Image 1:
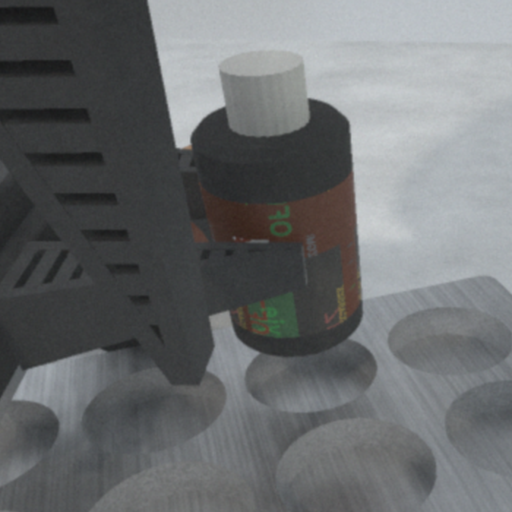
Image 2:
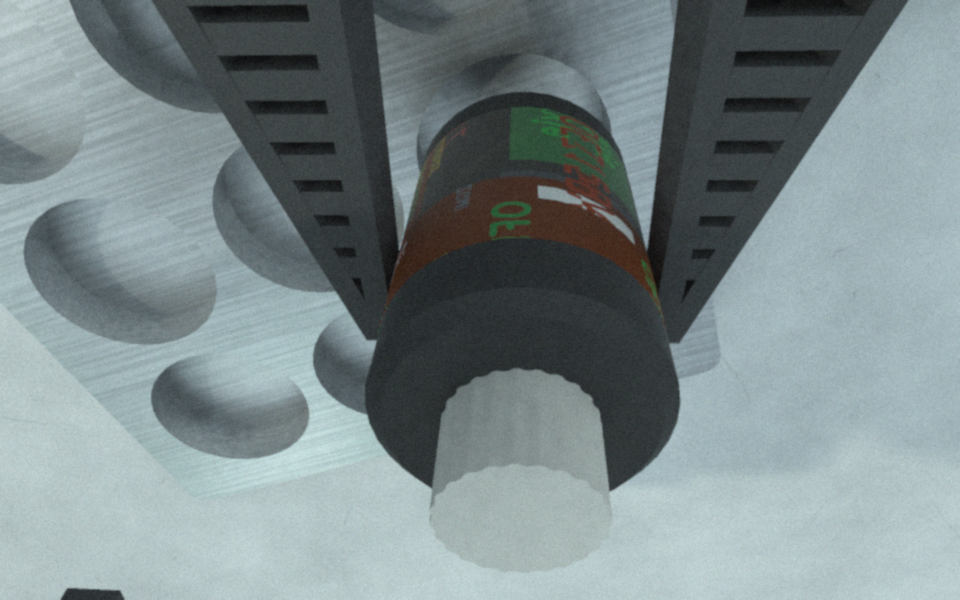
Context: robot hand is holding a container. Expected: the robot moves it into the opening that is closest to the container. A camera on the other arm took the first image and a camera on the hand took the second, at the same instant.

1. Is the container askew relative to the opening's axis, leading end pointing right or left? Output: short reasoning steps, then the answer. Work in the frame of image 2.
Leading end at (522, 186)
50 mm back along its center line: (520, 401)
If it were straight, that would be at (564, 401)
The difference has a component of 42.9 px left
At about 8.93 px/mm, that's 42.9 / 8.93 = 4.8 mm
Its rear end leans asin(4.8 / 50) = 6° that way, so its leading end points right
So: right
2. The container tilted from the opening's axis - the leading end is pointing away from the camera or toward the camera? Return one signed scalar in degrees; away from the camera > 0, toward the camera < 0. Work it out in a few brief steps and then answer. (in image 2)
Leading end at (522, 186)
50 mm back along its center line: (520, 401)
If it were straight, that would be at (564, 401)
The difference has a component of 6.3 px toward the camera
At about 6.2 px/mm, that's 6.3 / 6.2 = 1.0 mm
Its rear end leans asin(1.0 / 50) = 1° that way, so its leading end points away from the camera
So: +1
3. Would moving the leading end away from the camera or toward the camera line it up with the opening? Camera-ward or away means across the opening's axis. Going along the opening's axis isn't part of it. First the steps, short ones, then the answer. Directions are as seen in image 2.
Image 2: leading end at (522, 186), opening at (514, 152)
Image 1: leading end at (299, 320), opening at (311, 370)
Let g be the gap along the axis, d the offset away from image 2's camera, and s the offset to the right in image 2
s ≈ 0.2 mm
In image 2 it looks 5.8 mm out along the axis: 0.44 g + 0.9 d = 5.8
In image 1 it looks 13.5 mm out along the axis: 0.82 g + 0.04 d + 0.57 s = 13.5
Solving: g = 16.4 mm, d = -1.6 mm
So: away
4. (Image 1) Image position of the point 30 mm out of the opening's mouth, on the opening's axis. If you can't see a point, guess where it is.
(299, 274)
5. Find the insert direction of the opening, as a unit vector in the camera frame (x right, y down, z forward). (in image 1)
[0.04, 0.82, 0.56]
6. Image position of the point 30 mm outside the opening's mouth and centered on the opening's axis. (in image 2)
(531, 238)
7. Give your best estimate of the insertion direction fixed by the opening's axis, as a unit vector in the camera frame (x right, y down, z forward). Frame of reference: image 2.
[-0.06, -0.62, 0.78]
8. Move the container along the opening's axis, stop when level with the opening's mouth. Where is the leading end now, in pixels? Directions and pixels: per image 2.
(514, 144)
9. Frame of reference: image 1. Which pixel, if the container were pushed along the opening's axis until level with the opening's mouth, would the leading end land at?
(305, 370)
